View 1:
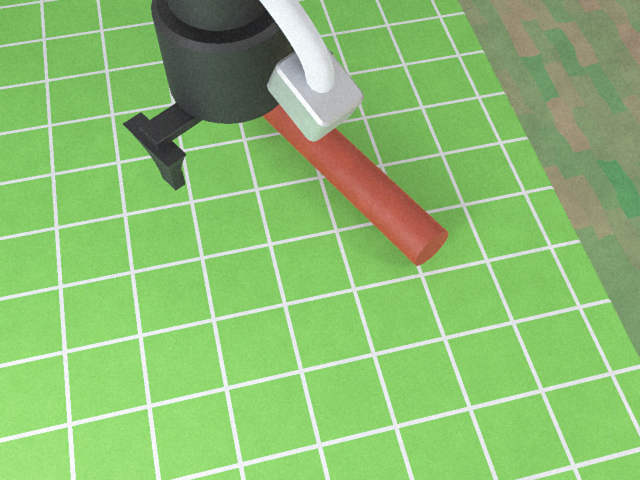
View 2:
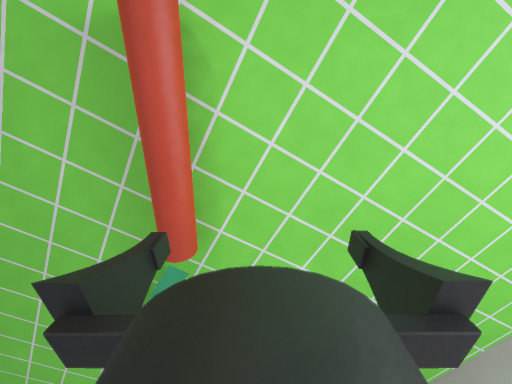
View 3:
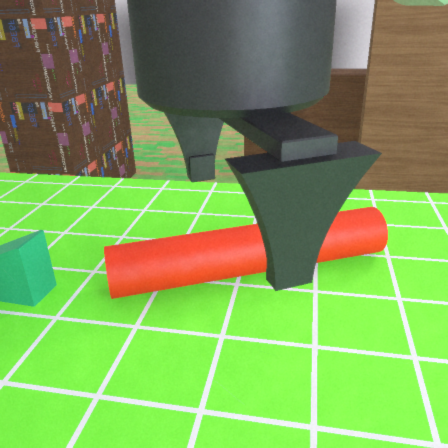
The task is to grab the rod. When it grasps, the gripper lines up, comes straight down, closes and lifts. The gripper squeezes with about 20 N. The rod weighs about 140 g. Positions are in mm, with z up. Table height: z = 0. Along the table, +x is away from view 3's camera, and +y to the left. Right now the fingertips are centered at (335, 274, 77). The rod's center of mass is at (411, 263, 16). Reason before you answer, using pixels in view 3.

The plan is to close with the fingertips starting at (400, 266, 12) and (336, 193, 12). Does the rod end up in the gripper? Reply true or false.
Open fingertips: (246, 263) and (396, 327)
Their height above the table: 12 mm
Way in: a finger hits the rod at (243, 229).
Answer: false
